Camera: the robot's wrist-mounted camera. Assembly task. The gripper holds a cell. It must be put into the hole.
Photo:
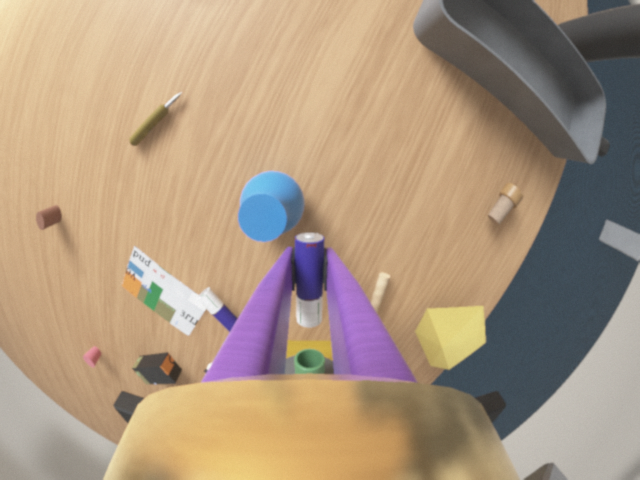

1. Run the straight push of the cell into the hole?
Yes. It's lined up and straight, so push it straight in.
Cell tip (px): (309, 319)
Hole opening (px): (309, 358)
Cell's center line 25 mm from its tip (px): (309, 282)
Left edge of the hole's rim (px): (296, 358)
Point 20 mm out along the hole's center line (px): (309, 336)
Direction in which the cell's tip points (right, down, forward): [-0.02, 0.94, 0.35]
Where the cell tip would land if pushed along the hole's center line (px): (309, 358)
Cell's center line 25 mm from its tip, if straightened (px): (309, 282)
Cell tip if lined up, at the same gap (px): (309, 320)
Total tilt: 0°
